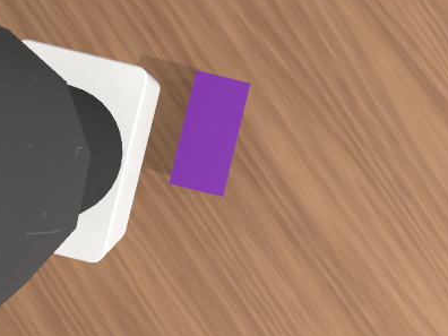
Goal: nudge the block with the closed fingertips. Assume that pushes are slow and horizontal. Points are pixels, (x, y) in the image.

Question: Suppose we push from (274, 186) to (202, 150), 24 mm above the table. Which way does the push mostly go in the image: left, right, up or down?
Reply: left

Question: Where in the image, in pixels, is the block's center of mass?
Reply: (210, 133)

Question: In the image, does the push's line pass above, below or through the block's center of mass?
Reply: Below it

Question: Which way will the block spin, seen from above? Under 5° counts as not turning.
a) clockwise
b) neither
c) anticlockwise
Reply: a
